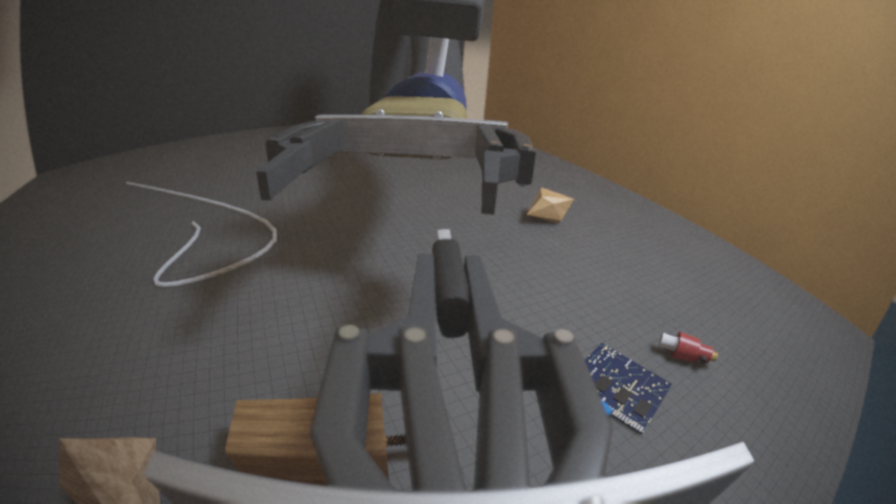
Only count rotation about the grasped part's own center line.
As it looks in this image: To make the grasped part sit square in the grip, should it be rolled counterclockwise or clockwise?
Clockwise
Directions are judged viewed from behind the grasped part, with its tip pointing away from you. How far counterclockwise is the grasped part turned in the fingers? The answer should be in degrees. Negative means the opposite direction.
4
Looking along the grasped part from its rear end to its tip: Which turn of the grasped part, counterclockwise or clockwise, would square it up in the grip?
Clockwise
